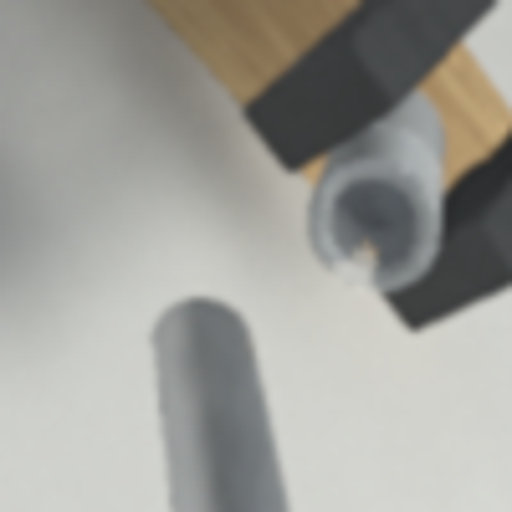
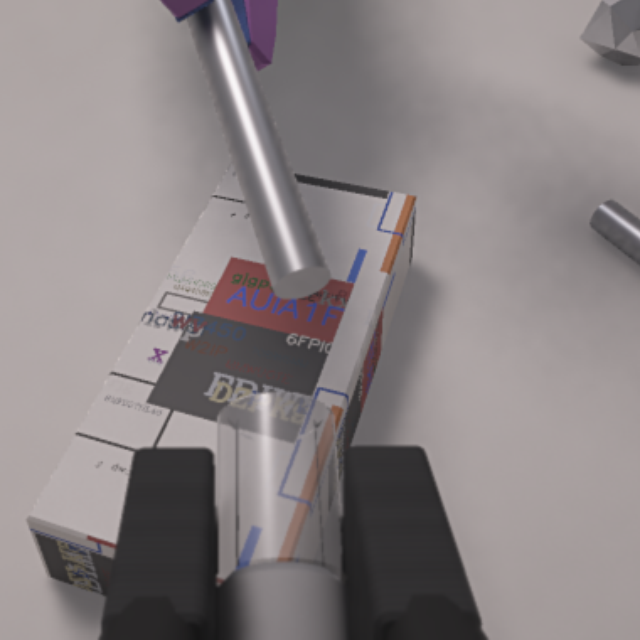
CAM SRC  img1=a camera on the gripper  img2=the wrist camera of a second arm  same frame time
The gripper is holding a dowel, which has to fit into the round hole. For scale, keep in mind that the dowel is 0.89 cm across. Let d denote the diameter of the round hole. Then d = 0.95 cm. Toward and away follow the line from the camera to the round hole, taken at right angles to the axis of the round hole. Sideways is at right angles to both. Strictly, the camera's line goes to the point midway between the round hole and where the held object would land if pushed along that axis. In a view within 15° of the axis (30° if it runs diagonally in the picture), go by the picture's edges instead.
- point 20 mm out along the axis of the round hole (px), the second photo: (271, 278)

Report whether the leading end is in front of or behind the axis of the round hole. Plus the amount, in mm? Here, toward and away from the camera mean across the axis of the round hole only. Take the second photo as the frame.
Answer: 13.8 mm behind
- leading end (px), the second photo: (302, 283)
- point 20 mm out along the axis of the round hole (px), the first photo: (361, 278)
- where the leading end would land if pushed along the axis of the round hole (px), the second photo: (312, 464)
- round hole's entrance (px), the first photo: (373, 227)

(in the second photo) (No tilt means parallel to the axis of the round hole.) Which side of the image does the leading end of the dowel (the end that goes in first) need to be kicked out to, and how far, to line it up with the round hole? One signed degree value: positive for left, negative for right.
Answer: 14.0°
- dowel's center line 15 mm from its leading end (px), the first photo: (216, 426)
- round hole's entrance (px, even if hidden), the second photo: (275, 417)
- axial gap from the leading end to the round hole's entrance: 28.3 mm
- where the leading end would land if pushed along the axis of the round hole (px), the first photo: (243, 261)
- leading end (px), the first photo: (203, 343)

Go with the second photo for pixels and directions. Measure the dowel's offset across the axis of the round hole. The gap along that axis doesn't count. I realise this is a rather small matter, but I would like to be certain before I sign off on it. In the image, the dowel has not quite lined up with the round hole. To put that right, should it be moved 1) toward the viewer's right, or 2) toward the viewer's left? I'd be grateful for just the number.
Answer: 2

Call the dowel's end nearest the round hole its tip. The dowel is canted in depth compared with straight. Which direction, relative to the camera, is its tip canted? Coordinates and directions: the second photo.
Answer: Away from the camera
